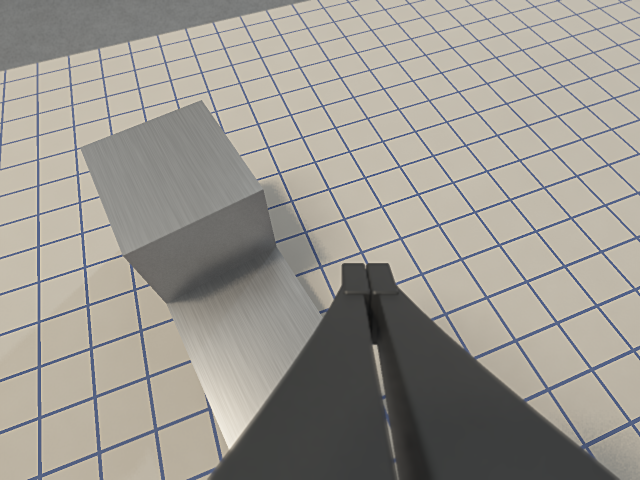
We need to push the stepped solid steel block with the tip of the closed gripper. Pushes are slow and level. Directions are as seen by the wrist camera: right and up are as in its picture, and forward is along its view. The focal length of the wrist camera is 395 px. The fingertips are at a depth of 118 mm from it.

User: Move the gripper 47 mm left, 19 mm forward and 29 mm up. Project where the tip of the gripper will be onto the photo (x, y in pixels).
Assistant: (223, 197)

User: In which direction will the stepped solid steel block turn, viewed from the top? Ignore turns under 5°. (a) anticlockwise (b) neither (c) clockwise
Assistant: a
